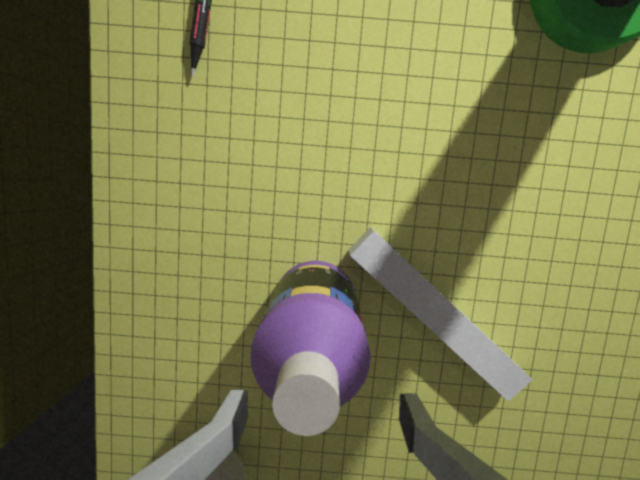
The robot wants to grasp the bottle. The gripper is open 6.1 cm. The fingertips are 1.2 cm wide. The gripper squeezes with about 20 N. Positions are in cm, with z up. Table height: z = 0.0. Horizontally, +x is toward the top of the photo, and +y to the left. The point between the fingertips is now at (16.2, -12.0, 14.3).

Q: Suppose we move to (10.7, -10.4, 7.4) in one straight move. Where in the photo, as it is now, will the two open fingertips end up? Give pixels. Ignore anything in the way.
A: (248, 420) and (348, 422)

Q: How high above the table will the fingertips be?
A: 7.4 cm

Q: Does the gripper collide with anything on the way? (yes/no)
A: no
